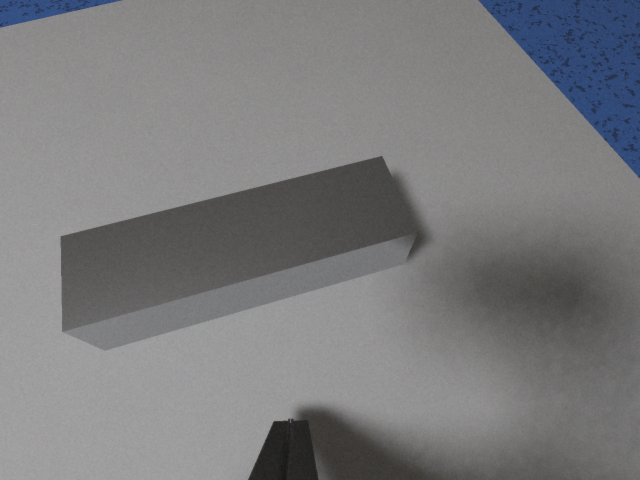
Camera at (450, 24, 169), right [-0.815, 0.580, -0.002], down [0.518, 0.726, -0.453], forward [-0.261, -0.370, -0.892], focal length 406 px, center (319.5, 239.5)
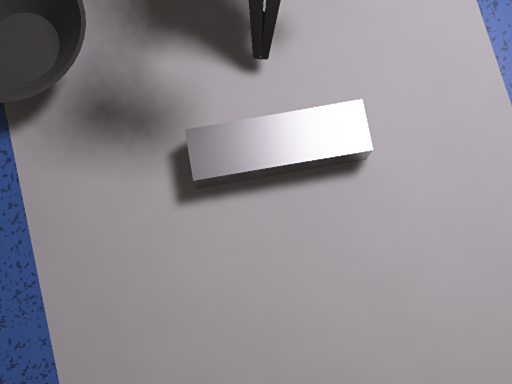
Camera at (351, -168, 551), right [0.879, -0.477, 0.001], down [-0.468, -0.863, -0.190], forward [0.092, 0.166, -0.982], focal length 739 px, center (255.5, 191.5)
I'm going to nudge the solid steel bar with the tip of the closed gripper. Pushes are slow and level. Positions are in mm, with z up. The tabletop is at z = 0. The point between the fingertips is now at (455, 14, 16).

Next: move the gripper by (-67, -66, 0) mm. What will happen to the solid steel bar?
It slides, and turns counterclockwise by about 25° (seen from above).
